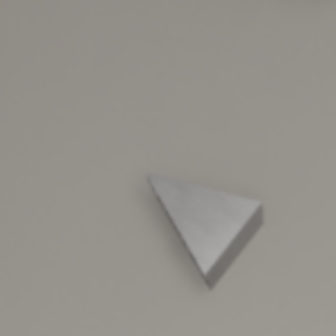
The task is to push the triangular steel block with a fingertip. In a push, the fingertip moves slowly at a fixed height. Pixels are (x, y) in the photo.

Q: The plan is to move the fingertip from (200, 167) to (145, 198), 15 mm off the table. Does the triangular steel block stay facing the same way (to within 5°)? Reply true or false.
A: false
